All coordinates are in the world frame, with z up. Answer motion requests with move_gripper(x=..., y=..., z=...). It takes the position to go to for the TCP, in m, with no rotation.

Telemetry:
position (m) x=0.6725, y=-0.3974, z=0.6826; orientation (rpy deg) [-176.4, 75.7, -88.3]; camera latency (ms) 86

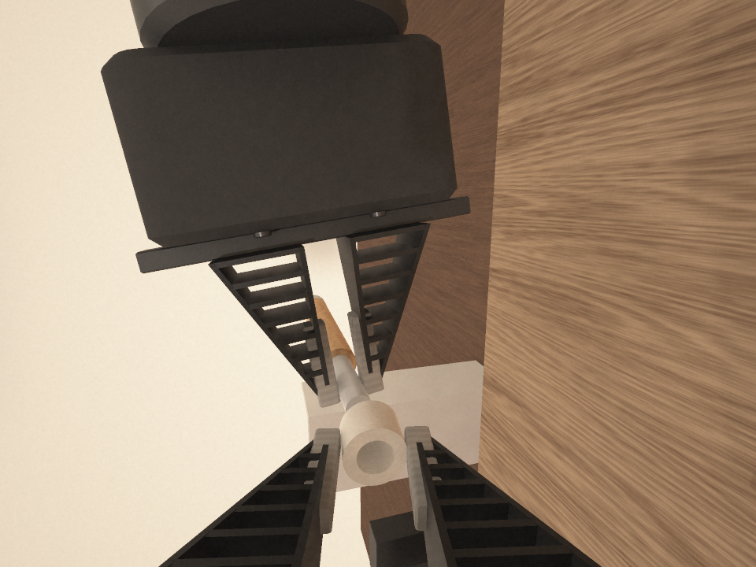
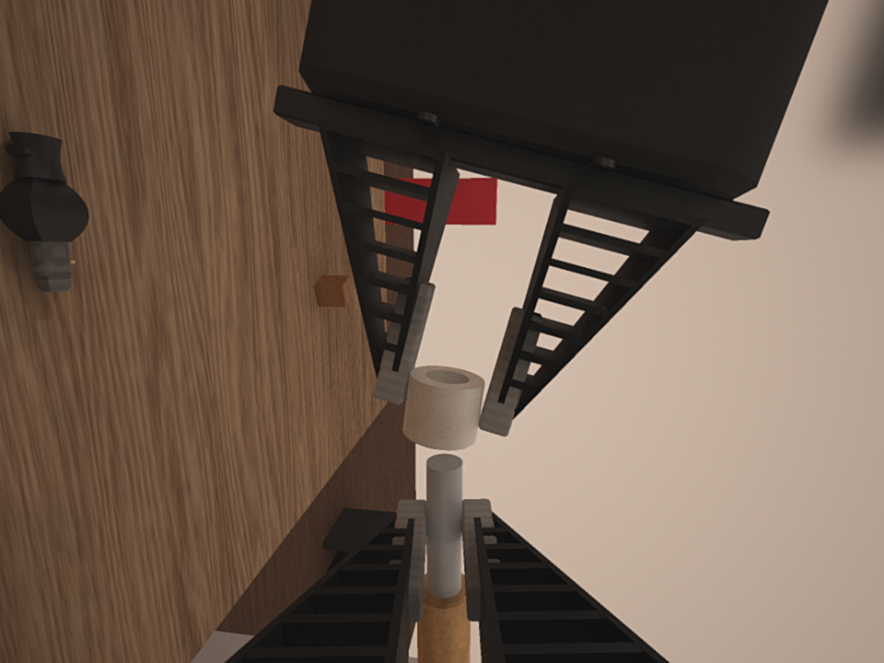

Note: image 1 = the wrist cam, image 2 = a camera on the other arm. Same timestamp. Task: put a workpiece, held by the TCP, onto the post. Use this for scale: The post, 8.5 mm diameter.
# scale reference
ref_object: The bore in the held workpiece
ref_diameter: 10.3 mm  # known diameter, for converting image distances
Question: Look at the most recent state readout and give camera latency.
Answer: 86 ms
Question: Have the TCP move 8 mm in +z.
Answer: move_gripper(x=0.6725, y=-0.3974, z=0.6906)
